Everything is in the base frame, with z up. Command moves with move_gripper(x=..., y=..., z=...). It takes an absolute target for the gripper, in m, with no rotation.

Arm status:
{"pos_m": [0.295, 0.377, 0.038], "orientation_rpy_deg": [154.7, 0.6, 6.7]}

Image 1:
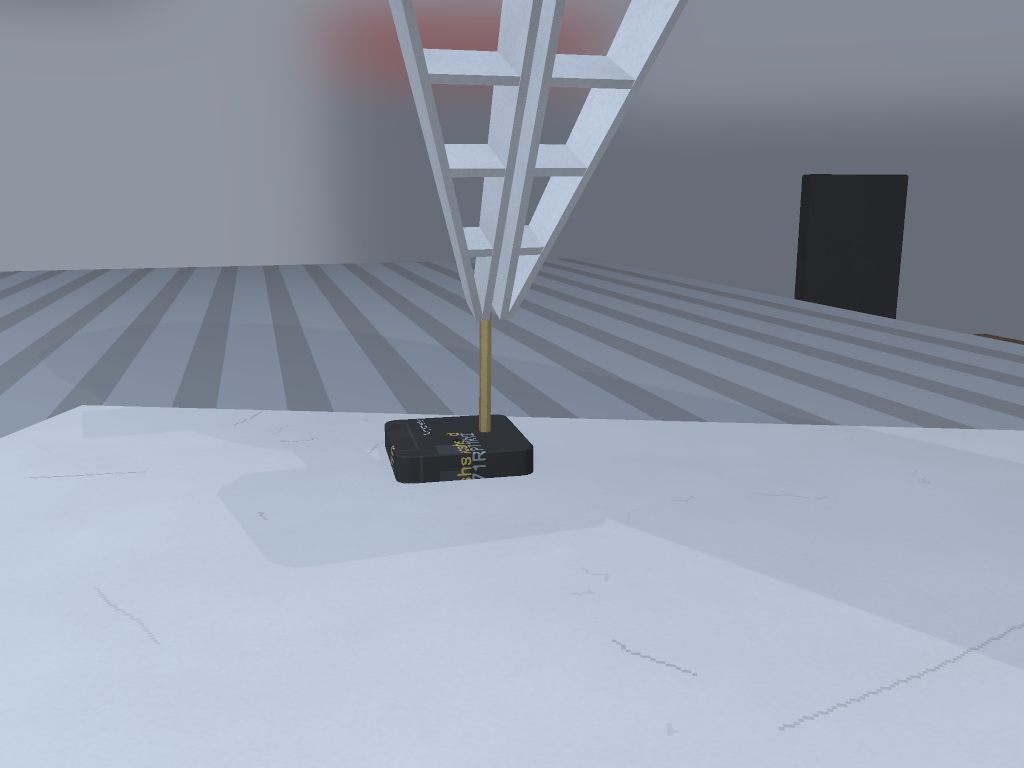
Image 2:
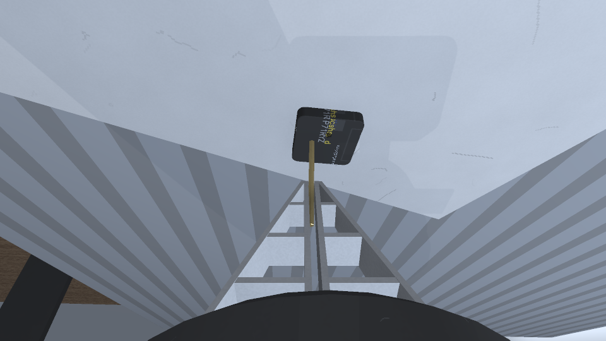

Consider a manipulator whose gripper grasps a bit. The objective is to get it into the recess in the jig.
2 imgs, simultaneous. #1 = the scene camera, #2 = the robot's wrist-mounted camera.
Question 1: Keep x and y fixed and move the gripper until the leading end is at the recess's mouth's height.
move_gripper(x=0.295, y=0.377, z=0.038)
